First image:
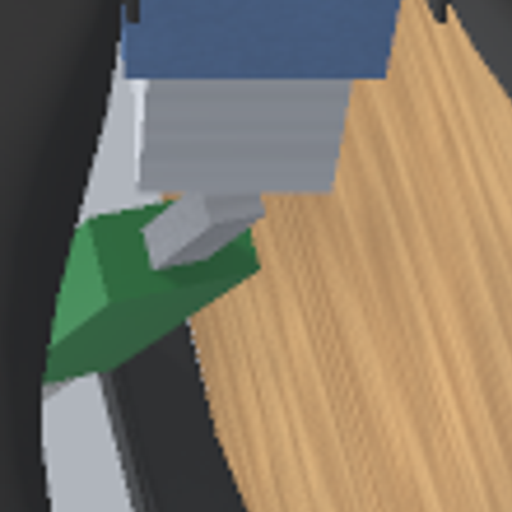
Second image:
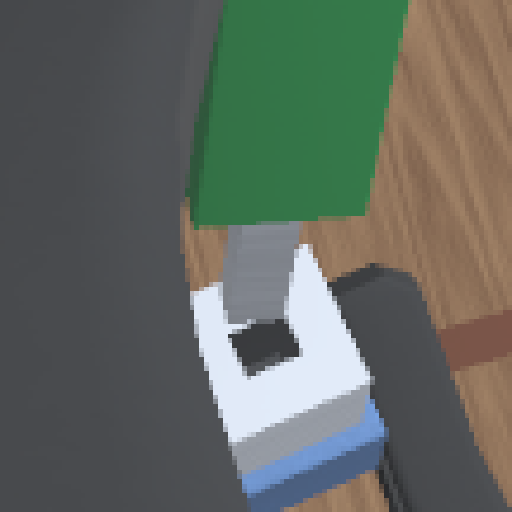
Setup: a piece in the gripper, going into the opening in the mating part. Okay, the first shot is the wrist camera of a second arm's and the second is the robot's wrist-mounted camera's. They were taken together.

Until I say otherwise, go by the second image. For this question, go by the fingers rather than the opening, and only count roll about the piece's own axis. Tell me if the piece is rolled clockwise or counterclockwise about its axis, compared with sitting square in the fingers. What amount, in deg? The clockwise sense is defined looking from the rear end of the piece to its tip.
counterclockwise, 8°
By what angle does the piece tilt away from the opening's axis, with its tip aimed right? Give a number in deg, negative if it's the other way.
-5
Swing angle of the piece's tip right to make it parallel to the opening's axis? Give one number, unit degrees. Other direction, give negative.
5
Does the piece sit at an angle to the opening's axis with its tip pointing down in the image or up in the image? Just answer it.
down
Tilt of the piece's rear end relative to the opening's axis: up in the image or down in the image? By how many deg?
up, 19°
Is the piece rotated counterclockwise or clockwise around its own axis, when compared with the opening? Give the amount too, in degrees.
clockwise, 16°
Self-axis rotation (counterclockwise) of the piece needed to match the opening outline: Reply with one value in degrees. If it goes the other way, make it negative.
16
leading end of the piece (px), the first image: [232, 198]
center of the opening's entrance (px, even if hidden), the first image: [229, 117]
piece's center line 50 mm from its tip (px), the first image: [60, 332]
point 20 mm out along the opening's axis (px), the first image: [211, 267]
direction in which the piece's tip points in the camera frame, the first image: [0.21, -0.39, -0.89]
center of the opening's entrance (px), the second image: [265, 344]
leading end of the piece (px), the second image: [251, 304]
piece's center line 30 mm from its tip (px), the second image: [294, 41]
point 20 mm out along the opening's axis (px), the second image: [270, 279]
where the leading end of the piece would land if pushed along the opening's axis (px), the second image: [249, 341]
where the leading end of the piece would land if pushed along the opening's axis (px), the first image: [244, 107]
